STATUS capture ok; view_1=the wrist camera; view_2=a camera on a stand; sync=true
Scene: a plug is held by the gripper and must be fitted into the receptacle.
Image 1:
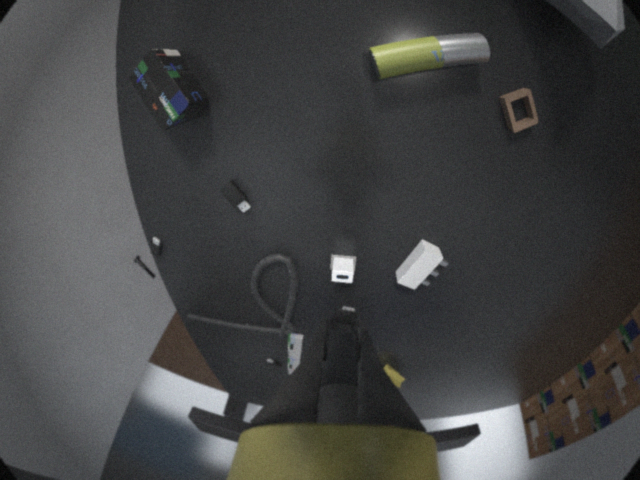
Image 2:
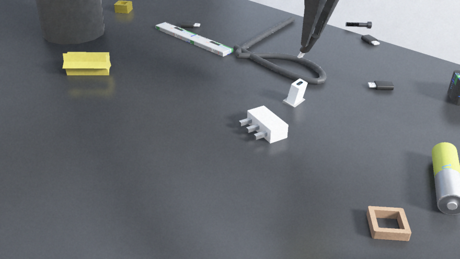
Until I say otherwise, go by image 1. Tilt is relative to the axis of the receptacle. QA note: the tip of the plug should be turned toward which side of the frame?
Left
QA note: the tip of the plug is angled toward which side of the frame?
Right
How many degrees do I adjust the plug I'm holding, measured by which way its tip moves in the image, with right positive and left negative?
-11°
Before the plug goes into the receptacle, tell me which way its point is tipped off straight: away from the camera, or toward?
Away
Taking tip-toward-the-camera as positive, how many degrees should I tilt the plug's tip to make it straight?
14 degrees
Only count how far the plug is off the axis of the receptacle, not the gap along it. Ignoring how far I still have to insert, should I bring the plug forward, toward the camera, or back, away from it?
I should bring it forward.
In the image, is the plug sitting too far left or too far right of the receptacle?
Right
